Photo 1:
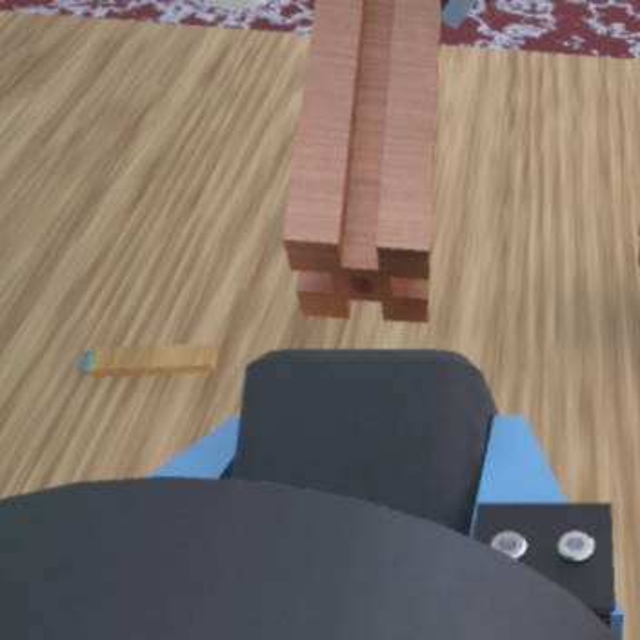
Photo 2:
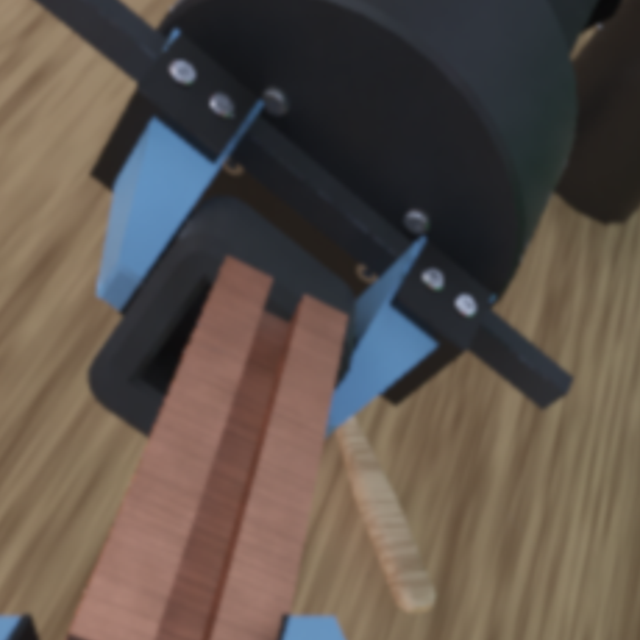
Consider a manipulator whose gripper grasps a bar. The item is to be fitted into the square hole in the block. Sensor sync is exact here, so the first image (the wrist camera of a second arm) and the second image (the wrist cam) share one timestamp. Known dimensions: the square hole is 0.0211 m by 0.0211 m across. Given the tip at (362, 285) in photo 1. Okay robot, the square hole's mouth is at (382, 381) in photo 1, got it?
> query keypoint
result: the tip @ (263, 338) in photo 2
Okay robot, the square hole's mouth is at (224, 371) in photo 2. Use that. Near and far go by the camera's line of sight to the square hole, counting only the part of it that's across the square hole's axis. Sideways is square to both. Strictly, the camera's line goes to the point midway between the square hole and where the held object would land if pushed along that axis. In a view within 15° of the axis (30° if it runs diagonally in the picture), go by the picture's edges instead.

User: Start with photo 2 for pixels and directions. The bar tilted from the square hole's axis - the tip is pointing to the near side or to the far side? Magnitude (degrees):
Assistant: 9.3° to the near side
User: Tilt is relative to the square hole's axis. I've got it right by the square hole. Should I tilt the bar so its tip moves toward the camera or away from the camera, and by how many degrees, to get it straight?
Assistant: Tip away from the camera, 9.3°
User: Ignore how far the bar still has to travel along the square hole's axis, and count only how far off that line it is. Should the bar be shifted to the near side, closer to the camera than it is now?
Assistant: No
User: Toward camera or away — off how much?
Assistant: 11.7 mm toward the camera.
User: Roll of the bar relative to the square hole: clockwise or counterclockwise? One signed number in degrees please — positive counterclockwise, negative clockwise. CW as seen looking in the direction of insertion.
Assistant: 11.4
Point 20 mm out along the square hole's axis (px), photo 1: (390, 271)
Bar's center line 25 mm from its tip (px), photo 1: (372, 159)
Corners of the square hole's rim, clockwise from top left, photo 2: (206, 283), (312, 362), (241, 452), (137, 380)
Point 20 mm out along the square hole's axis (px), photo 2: (208, 413)
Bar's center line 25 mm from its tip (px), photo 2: (238, 418)
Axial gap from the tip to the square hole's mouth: 11.5 mm
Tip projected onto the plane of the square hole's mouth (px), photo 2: (270, 317)
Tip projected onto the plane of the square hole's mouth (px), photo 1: (356, 355)
